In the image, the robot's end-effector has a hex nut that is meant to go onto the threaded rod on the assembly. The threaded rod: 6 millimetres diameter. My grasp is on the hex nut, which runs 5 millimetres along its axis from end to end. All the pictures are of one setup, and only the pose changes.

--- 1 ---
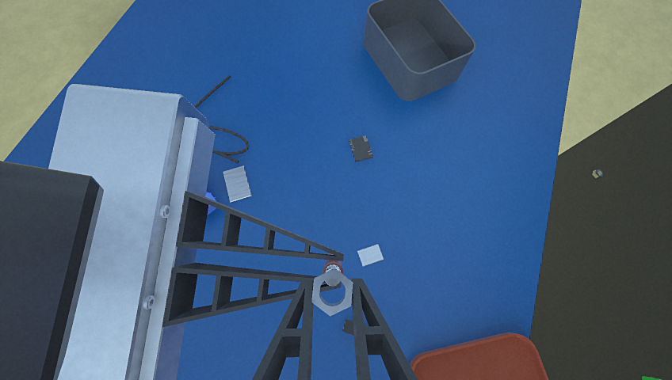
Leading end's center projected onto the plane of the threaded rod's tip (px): [332, 277]
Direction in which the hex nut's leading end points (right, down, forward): [0.00, 0.22, 0.98]

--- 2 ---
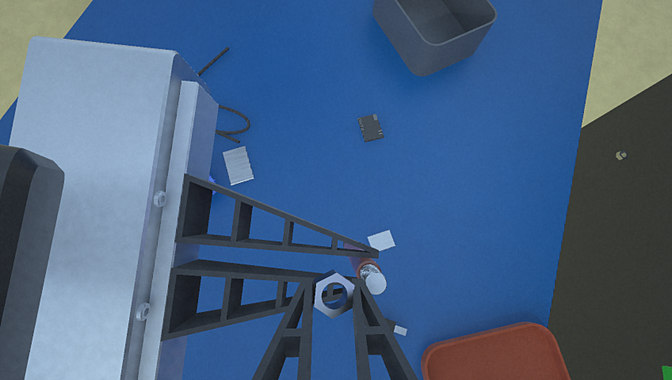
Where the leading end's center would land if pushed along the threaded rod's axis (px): [330, 289]
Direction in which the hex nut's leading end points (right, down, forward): [-0.21, 0.07, 0.98]

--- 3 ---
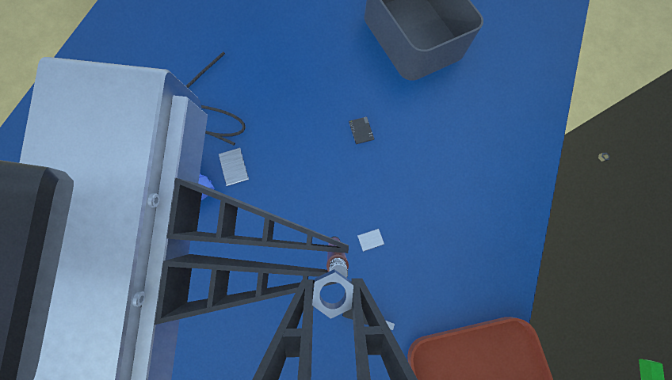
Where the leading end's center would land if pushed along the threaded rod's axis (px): [332, 279]
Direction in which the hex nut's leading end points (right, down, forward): [-0.05, 0.09, 0.99]

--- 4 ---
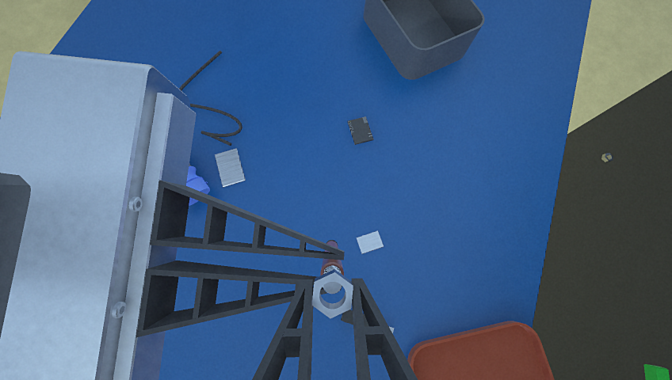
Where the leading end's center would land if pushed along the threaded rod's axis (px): [332, 283]
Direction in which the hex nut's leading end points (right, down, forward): [-0.02, 0.09, 1.00]

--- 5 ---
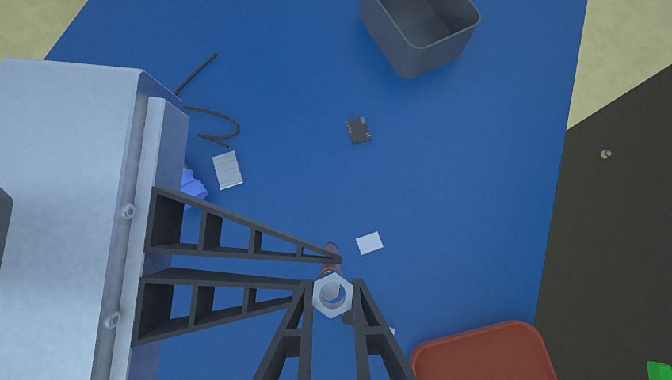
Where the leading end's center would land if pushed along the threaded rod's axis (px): [332, 285]
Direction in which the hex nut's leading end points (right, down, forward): [-0.02, 0.09, 1.00]

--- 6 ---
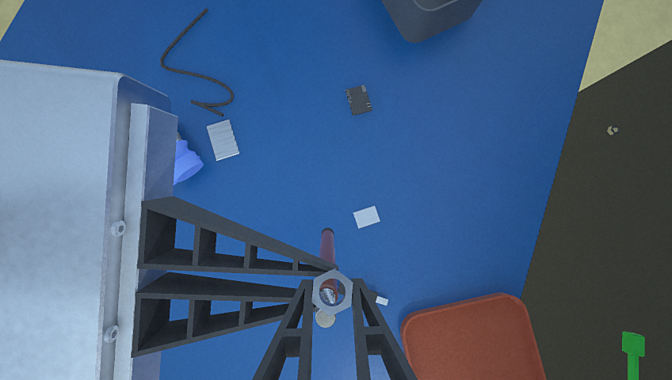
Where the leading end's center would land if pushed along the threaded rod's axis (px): [332, 282]
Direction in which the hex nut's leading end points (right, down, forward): [0.00, 0.21, 0.98]

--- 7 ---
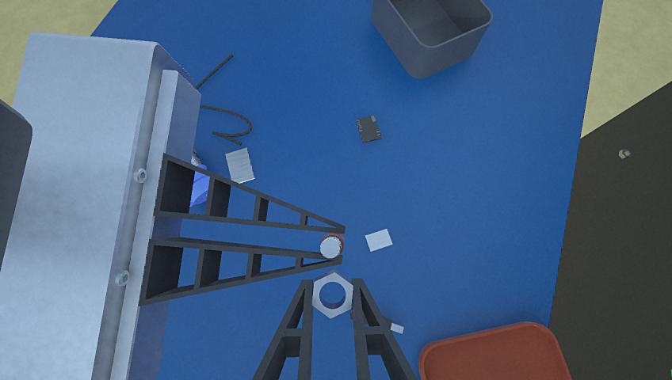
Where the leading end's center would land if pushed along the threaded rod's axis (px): [333, 285]
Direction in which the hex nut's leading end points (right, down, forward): [-0.02, 0.09, 1.00]

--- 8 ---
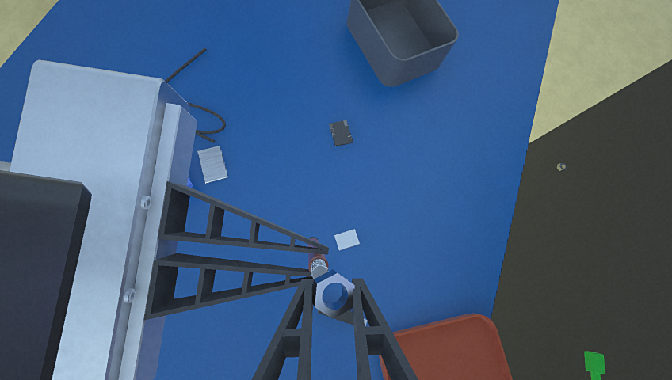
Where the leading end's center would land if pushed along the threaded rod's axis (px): [324, 271]
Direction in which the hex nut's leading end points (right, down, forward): [-0.25, 0.05, 0.97]
